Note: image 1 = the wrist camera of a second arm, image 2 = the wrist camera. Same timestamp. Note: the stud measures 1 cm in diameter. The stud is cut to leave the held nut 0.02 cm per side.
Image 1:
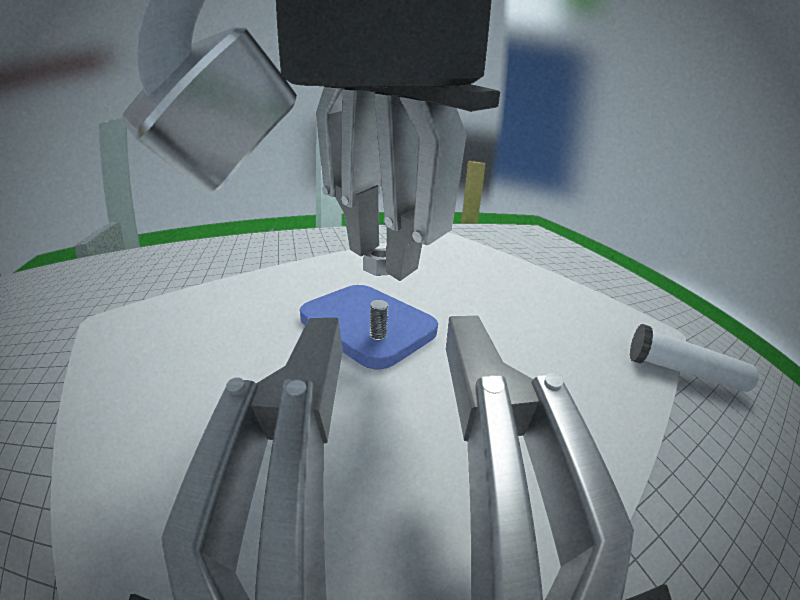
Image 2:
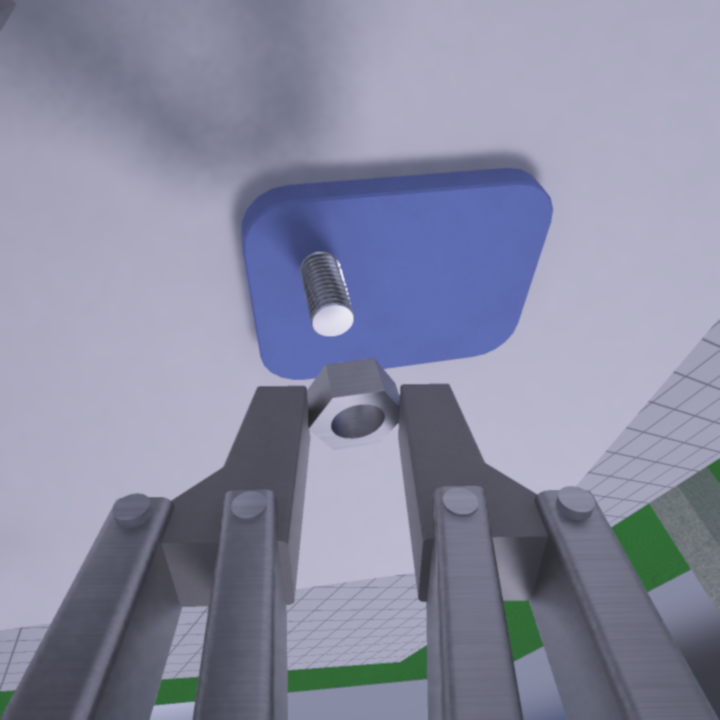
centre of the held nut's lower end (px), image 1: (380, 269)
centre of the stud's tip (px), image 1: (379, 303)
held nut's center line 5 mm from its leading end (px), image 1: (381, 260)
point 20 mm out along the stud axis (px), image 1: (380, 269)
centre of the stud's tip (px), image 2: (333, 321)
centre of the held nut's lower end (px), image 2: (349, 388)
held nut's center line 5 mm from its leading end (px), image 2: (354, 407)
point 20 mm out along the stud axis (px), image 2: (349, 388)
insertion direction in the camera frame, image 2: [-0.20, -0.71, 0.67]
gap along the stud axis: 20 mm
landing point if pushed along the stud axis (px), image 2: (332, 321)
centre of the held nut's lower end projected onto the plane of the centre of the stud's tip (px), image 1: (379, 303)
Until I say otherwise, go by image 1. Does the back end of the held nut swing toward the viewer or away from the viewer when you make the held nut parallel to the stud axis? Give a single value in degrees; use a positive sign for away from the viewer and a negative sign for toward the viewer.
0
